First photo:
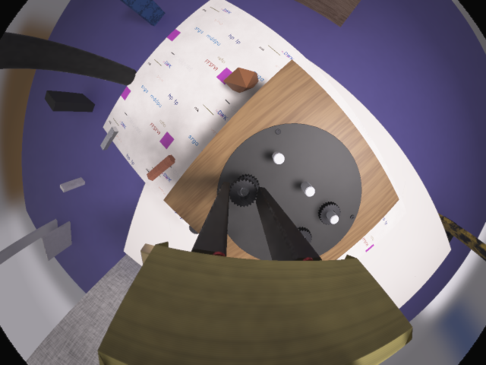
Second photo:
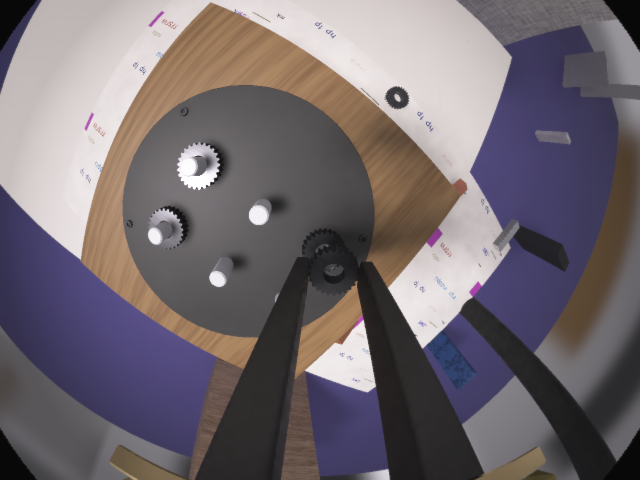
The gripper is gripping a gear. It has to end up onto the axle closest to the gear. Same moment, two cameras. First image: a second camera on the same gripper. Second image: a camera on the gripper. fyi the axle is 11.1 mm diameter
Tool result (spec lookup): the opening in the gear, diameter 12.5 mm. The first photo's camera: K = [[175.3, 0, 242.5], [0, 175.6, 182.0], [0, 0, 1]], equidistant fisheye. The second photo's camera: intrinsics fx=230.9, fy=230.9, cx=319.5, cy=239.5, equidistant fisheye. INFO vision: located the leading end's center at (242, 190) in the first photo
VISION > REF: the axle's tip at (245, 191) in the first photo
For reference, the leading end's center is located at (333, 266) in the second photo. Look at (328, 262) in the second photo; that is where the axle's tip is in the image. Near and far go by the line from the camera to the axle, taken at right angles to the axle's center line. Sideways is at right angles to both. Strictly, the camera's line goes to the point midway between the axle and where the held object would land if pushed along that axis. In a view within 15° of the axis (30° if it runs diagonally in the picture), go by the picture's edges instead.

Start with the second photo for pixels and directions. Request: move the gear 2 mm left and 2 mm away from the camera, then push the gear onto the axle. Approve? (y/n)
No. That move goes the wrong way. Swing the gear's tail end 8.5° right and 3.6° away from the camera, pivoting on its leading end. Shift the gear 2 mm left and 2 mm toward the camera. Then guide it straight on.
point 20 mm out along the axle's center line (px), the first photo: (243, 198)
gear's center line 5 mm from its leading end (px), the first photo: (243, 192)
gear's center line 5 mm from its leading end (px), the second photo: (333, 270)
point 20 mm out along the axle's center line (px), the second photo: (334, 279)
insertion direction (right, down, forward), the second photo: [-0.13, -0.33, 0.93]
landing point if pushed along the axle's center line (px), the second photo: (332, 264)
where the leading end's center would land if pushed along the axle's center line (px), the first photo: (243, 190)
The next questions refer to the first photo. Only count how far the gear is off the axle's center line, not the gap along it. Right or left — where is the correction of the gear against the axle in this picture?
Right
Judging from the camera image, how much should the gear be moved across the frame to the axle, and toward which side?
3 mm toward the right
